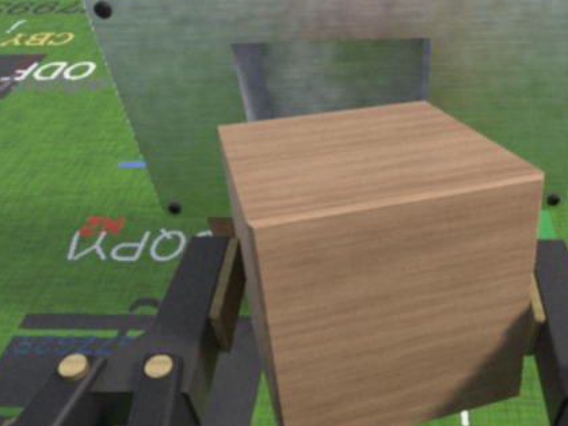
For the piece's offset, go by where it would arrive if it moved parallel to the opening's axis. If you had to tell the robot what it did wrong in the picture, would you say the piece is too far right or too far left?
I'd say it's too far right.

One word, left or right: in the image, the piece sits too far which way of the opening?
right

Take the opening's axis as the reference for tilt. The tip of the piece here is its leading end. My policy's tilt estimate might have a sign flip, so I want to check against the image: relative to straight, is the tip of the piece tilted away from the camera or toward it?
The tip is tilted away from the camera.

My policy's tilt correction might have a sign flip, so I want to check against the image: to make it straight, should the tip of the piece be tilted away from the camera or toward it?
The tip should be tilted toward the camera.

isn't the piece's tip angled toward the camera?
no

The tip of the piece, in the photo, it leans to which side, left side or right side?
left

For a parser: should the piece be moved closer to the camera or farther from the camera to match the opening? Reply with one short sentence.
It should be moved closer to the camera.

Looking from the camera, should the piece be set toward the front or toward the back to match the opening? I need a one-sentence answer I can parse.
It should be set toward the front.

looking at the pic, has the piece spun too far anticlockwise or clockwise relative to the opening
clockwise

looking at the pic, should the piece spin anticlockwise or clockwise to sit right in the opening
anticlockwise

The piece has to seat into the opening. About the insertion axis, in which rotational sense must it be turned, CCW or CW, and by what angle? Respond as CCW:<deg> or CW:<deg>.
CCW:2
